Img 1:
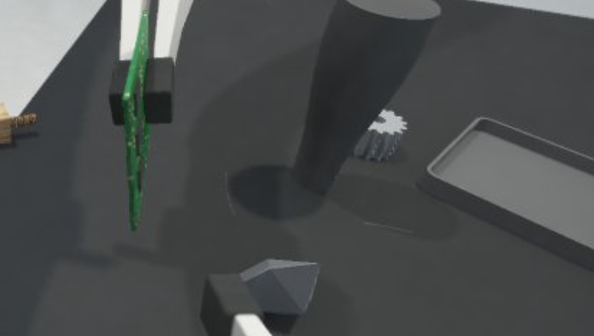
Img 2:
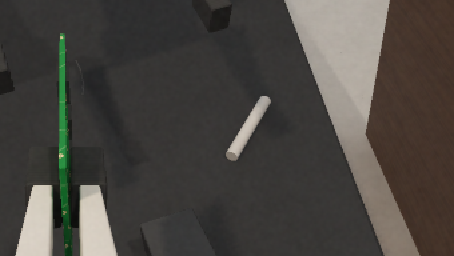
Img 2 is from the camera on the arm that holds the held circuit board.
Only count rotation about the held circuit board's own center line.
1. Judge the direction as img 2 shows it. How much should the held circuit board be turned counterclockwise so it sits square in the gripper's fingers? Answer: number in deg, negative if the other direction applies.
-2
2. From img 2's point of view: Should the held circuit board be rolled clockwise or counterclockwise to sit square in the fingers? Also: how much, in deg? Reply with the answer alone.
2° clockwise
